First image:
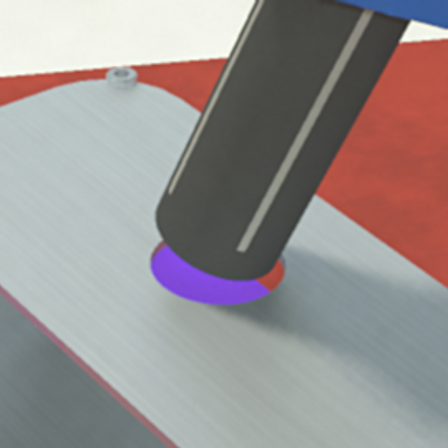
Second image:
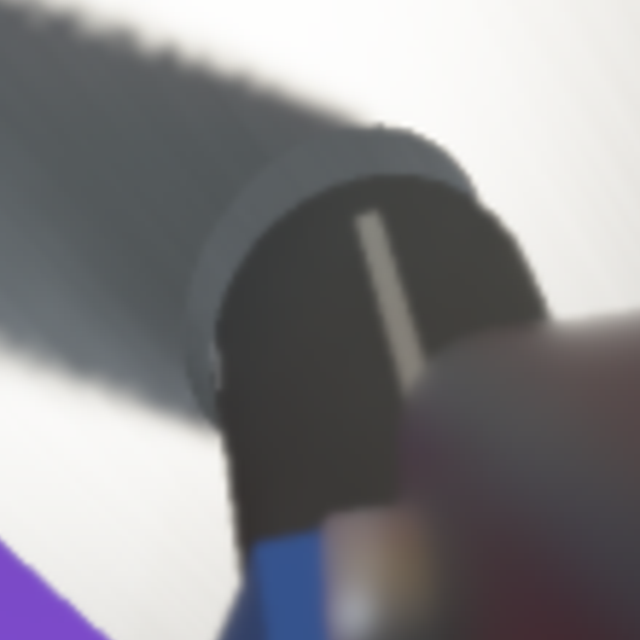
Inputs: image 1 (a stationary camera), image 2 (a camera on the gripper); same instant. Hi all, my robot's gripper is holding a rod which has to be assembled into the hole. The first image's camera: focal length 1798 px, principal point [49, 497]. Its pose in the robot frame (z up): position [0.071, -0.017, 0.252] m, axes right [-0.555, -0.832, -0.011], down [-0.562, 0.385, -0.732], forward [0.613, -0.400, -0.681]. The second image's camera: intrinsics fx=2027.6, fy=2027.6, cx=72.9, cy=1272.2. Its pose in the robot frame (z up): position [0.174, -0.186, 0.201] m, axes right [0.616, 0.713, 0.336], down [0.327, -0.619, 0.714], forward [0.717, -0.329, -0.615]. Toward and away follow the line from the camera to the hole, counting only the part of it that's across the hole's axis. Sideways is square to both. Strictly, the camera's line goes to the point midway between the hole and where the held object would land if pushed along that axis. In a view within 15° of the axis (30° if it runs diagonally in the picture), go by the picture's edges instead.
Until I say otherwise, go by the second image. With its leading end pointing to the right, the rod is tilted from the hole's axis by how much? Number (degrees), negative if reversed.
+11
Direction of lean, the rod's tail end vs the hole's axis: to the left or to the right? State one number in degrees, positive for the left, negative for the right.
+11
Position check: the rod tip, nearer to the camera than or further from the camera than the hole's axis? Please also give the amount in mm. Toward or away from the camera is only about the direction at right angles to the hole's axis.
further, 1.0 mm
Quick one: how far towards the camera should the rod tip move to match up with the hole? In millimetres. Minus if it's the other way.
+1.0
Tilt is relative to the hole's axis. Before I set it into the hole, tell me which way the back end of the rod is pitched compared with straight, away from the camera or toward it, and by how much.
Toward the camera by 16°
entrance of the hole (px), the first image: [217, 263]
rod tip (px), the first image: [216, 234]
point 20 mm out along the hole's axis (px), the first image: [224, 162]
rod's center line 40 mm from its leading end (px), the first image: [316, 41]
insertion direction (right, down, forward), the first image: [0.01, 0.73, 0.68]
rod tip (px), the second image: [375, 351]
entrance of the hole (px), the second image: [337, 305]
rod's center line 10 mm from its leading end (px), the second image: [392, 414]
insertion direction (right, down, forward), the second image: [-0.34, -0.71, 0.61]
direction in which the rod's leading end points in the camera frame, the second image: [0.00, -0.72, 0.69]
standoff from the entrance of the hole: 5.3 mm
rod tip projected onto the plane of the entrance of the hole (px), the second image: [342, 317]
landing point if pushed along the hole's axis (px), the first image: [215, 260]
